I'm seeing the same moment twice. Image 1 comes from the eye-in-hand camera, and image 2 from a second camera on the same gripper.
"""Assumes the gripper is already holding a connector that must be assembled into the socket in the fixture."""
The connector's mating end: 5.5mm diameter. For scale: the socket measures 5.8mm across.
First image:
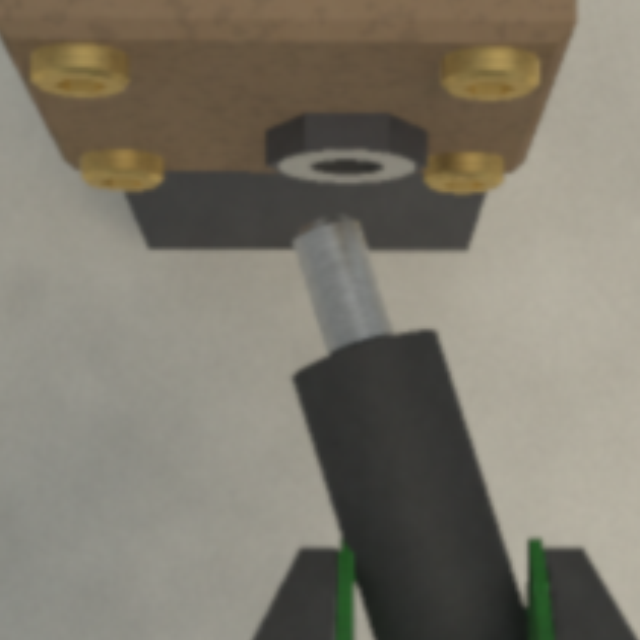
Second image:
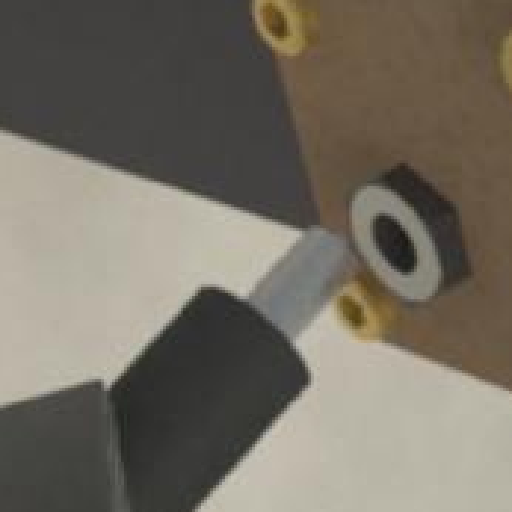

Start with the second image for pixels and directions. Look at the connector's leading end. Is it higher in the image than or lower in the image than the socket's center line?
higher
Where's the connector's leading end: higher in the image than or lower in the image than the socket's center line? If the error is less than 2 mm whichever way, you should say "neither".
higher
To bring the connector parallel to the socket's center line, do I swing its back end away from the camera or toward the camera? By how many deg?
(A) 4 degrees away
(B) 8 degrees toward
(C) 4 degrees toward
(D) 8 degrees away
B
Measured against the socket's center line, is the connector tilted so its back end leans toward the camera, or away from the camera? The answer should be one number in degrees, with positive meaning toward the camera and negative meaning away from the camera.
-8
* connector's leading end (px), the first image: (322, 223)
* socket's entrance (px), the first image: (346, 166)
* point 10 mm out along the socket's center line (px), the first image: (346, 293)
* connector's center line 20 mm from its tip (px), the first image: (399, 464)
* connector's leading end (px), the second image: (339, 243)
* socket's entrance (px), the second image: (394, 244)
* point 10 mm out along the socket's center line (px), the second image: (303, 299)
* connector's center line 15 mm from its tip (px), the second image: (222, 371)
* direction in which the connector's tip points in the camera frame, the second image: [0.67, -0.72, 0.21]
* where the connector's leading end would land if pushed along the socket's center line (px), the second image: (377, 220)
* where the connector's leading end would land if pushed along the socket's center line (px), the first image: (323, 171)
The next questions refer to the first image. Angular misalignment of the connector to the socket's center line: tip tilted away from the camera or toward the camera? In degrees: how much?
2 degrees away
